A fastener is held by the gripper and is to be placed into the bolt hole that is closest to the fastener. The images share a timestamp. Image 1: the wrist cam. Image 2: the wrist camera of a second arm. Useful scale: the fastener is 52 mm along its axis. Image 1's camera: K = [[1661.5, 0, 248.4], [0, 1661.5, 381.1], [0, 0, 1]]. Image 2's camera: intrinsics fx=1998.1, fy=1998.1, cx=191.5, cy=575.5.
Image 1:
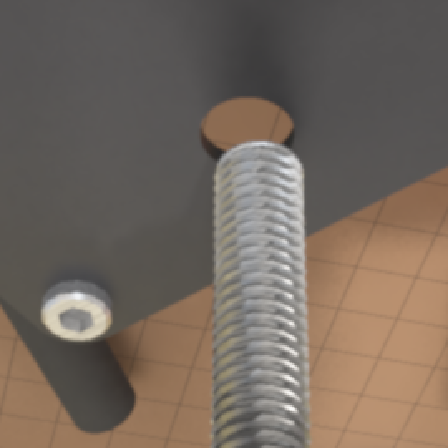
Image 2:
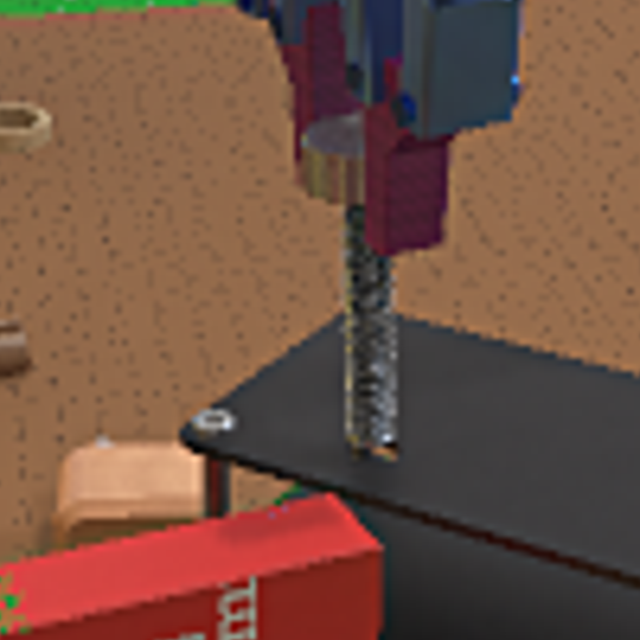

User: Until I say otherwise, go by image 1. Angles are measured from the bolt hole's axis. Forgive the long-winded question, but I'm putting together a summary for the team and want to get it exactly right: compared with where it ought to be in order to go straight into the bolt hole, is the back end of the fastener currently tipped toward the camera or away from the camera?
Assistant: Away

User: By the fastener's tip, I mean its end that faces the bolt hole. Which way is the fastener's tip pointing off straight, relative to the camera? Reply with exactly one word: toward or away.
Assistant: toward

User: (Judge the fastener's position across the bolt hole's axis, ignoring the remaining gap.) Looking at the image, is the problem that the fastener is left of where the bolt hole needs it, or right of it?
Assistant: It's right of it.

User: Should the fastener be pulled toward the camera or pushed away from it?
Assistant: pulled

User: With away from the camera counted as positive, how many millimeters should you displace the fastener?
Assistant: -1.5 mm
